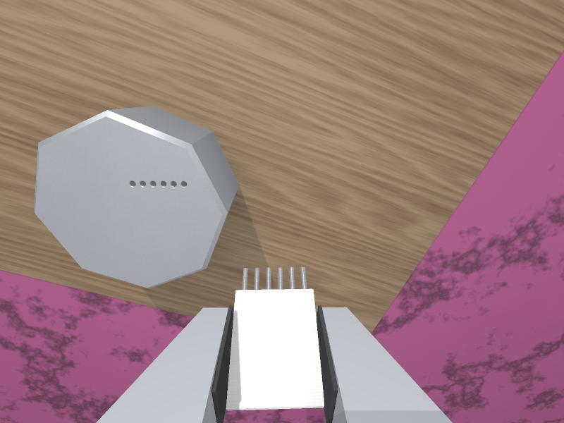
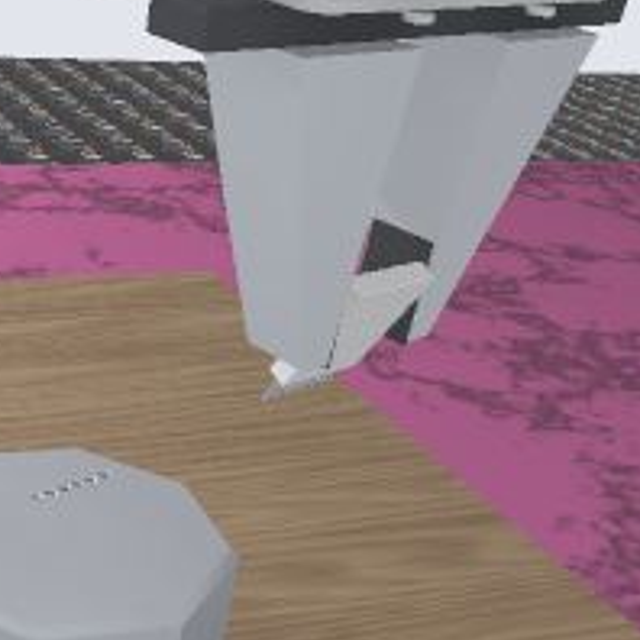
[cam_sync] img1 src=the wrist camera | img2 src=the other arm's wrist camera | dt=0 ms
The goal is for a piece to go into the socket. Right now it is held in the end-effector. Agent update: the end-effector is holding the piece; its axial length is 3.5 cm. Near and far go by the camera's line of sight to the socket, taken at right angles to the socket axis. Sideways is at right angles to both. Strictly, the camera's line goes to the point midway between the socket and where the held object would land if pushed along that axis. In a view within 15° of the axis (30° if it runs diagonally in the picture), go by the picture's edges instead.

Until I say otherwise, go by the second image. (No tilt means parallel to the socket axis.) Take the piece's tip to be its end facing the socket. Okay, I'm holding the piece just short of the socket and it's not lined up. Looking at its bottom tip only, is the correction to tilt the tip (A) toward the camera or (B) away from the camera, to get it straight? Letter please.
A
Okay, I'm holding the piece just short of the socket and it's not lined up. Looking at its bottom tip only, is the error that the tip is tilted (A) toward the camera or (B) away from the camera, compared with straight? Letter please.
B
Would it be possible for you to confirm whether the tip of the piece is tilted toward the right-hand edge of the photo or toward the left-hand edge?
It is tilted toward the left-hand edge.
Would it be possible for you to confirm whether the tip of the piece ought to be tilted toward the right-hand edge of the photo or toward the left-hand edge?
It ought to be tilted toward the right-hand edge.
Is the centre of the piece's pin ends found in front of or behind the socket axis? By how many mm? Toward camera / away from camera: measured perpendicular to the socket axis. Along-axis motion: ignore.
behind, 15.9 mm
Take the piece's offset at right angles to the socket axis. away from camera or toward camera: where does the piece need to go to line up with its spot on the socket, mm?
toward camera, 15.9 mm
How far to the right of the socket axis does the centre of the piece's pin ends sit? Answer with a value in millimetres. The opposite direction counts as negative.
42.0
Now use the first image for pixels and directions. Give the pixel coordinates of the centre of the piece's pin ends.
(274,268)
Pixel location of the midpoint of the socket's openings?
(158,184)
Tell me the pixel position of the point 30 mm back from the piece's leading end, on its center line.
(275,385)
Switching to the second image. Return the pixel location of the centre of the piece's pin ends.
(293,389)
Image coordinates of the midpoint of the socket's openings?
(70,485)
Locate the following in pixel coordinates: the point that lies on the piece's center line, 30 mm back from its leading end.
(378,293)
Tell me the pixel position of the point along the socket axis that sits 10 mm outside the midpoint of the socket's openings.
(74,442)
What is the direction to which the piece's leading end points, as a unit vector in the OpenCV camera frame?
[-0.42, 0.52, 0.74]
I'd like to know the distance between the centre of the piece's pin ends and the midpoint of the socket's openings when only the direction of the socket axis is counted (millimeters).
20.7 mm
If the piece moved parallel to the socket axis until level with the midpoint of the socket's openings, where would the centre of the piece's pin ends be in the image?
(276,478)
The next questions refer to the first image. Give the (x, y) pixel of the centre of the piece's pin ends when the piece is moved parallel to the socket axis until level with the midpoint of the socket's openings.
(274,235)
